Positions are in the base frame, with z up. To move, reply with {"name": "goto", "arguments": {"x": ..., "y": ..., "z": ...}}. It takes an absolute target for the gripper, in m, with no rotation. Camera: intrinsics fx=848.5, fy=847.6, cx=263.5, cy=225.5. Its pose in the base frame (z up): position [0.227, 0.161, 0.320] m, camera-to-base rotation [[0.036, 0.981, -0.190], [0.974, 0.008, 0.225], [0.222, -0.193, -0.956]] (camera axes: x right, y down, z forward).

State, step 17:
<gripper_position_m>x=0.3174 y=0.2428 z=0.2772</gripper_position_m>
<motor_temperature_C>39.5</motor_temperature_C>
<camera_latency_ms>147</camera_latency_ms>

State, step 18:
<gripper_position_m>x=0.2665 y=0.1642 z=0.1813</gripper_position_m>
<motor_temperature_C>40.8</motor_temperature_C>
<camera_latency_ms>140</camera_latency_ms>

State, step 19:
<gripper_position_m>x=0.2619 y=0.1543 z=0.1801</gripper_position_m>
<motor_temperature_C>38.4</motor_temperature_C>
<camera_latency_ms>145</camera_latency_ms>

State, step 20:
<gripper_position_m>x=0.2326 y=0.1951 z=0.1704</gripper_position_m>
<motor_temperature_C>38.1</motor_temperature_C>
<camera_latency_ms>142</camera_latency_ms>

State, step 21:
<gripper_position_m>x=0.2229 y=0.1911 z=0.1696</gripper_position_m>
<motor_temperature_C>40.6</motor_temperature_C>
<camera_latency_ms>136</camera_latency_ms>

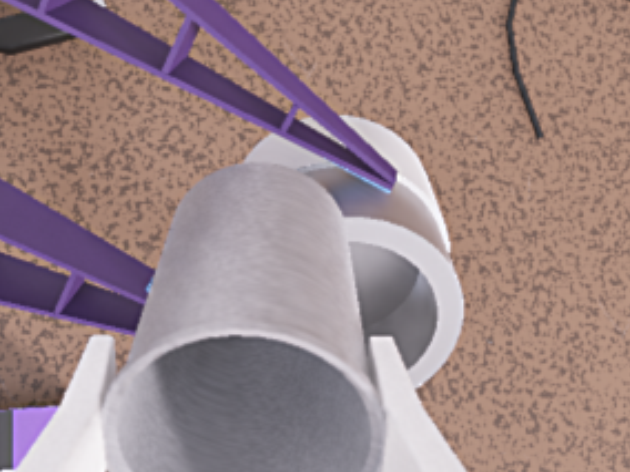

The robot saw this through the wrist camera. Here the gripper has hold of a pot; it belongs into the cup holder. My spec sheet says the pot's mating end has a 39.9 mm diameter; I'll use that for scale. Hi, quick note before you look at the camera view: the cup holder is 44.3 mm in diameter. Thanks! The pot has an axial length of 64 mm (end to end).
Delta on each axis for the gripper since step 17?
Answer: x=-0.0945 y=-0.0517 z=-0.1076
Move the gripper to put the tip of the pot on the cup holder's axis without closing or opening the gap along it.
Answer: {"name": "goto", "arguments": {"x": 0.2407, "y": 0.2138, "z": 0.1599}}
